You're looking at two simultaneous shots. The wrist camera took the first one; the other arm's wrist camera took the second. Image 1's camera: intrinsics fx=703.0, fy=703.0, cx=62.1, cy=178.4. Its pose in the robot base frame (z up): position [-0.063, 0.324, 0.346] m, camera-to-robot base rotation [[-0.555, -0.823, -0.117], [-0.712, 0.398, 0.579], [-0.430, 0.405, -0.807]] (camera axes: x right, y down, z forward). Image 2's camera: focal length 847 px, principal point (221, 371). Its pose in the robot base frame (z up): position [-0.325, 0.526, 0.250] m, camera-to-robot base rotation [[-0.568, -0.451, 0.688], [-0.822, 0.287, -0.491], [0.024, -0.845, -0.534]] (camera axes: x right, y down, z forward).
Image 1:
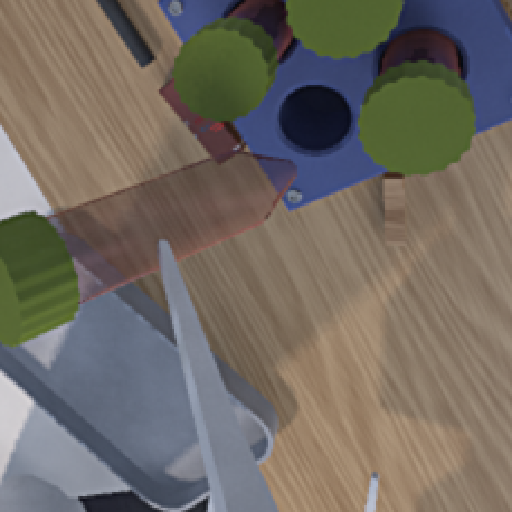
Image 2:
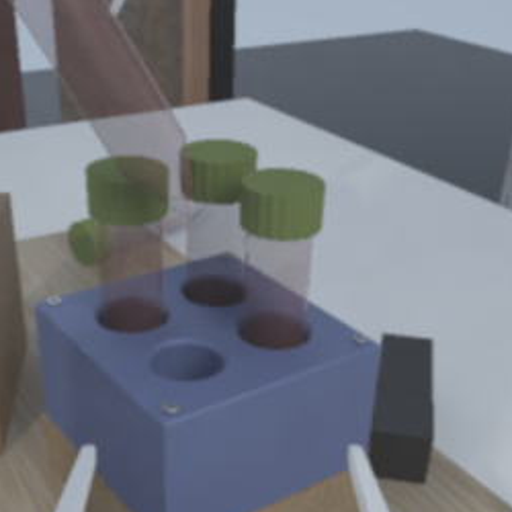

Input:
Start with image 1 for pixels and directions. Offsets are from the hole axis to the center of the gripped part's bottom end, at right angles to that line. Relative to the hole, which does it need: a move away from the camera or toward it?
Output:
away

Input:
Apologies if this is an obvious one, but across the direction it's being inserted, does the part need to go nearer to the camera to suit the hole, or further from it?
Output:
further

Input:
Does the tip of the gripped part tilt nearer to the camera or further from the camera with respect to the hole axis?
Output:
Nearer

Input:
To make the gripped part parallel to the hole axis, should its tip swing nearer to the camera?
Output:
No

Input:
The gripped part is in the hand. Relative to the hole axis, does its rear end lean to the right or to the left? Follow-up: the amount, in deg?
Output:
29.6 degrees left

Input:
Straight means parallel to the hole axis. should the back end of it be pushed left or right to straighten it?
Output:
right
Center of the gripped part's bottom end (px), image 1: (290, 169)
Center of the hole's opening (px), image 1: (313, 119)
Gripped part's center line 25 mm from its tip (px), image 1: (227, 194)
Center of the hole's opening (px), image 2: (186, 358)
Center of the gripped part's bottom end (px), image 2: (187, 209)
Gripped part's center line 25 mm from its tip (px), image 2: (143, 138)
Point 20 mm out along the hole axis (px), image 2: (186, 305)
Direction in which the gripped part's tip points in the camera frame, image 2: [0.49, 0.74, 0.47]
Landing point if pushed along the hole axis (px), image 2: (187, 353)
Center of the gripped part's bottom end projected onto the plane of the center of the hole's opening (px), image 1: (315, 111)
